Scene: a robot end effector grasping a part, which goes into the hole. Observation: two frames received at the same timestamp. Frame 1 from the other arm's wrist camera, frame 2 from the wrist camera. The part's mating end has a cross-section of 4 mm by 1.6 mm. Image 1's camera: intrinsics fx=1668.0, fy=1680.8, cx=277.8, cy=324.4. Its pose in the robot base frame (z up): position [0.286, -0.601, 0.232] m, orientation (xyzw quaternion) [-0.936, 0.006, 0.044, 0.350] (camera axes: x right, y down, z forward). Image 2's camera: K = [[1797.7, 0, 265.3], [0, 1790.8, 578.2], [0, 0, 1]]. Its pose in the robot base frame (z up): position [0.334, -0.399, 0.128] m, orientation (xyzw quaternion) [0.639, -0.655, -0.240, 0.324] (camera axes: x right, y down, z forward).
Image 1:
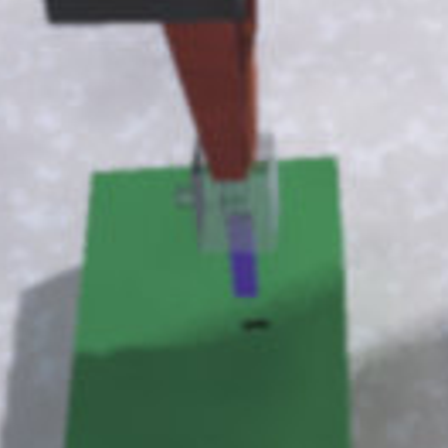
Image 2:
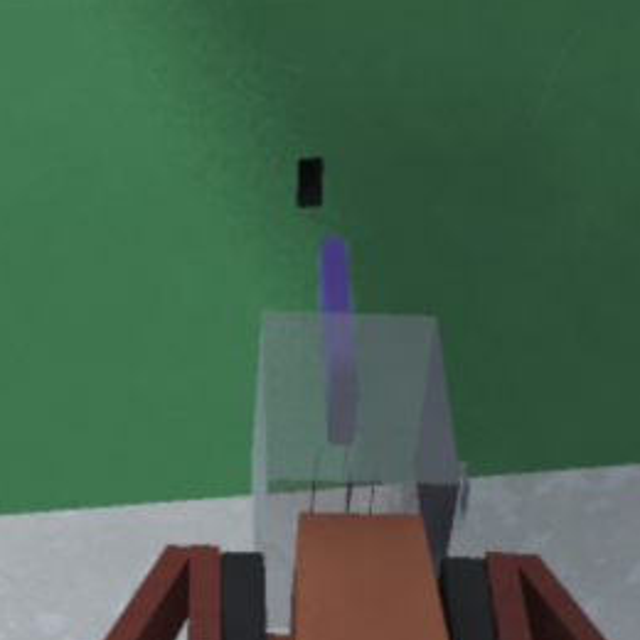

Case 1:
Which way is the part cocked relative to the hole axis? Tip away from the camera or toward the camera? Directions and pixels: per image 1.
Toward

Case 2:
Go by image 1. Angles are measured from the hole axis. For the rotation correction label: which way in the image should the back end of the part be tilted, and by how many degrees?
Left, 2°
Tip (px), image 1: [246, 293]
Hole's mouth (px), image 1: [255, 324]
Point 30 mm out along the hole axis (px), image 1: [236, 197]
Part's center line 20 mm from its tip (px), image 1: [237, 198]
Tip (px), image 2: [330, 260]
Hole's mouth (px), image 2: [310, 182]
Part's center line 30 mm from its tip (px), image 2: [355, 572]
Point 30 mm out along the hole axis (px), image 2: [377, 472]
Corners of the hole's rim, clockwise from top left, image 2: [297, 158], [323, 156], [322, 206], [296, 208]
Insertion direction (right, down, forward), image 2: [-0.12, -0.73, 0.67]
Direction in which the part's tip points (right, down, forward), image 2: [-0.02, -0.72, 0.70]
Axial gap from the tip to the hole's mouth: 8.2 mm
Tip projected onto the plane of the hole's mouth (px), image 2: [314, 191]
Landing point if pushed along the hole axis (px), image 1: [251, 326]

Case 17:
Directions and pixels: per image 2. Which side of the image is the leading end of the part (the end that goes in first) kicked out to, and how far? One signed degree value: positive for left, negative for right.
-5°

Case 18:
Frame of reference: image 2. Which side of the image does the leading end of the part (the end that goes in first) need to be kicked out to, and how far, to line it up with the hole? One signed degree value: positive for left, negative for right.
5°

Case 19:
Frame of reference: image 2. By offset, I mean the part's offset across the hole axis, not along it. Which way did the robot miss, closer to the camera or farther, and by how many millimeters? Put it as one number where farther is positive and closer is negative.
+0.8 mm

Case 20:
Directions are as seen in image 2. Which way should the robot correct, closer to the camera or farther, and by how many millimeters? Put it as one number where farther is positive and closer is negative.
-0.8 mm
